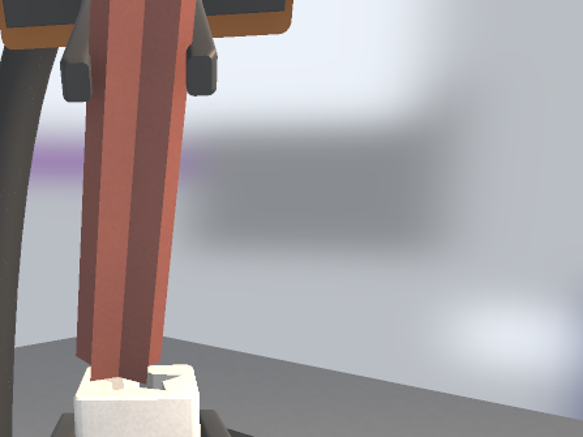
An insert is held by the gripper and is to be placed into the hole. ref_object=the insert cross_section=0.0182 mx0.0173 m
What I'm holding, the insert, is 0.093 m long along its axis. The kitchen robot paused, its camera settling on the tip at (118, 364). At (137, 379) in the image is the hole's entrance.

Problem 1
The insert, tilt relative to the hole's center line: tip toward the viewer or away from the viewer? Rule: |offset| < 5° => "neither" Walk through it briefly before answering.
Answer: If it were straight, the insert would be seen about 76° from end-on
It's seen about 62° from end-on
Its tail end leans 76 - 62 = 14° toward the viewer, so its tip points away from the viewer
=> away

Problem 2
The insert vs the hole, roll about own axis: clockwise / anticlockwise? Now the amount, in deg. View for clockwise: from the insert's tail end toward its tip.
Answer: 4° anticlockwise

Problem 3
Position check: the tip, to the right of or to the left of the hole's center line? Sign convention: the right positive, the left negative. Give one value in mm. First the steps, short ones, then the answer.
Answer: Tip at (118, 364), hole at (137, 379)
Gap along the axis ≈ 3.2 mm
Pushed straight in, it lands at (118, 379)
Its miss has a component of 18.8 px to the left
Scale that way ≈ 4.75 px/mm
Offset = 18.8 / 4.75 = 4.0 mm
=> -4.0

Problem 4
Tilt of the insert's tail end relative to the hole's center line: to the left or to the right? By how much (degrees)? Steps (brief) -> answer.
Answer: Tip at (118, 364)
50 mm back along its center line: (135, 118)
If it were straight, that would be at (109, 118)
The difference has a component of 26.1 px to the right
At about 5.3 px/mm, that's 26.1 / 5.3 = 4.9 mm
Its tail end leans asin(4.9 / 50) = 6° that way, so its tip points to the left
=> 6° right

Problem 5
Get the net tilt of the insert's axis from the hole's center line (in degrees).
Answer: 15
